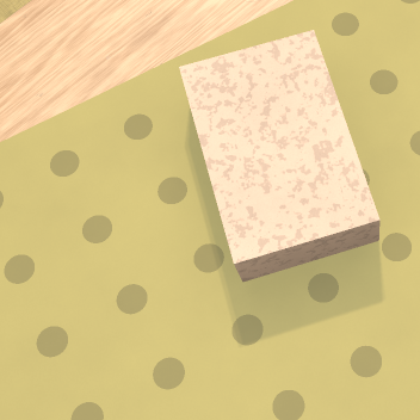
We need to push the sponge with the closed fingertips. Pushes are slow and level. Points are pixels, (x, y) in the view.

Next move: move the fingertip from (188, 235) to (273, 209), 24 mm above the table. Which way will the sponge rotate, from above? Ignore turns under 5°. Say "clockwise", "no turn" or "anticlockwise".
anticlockwise
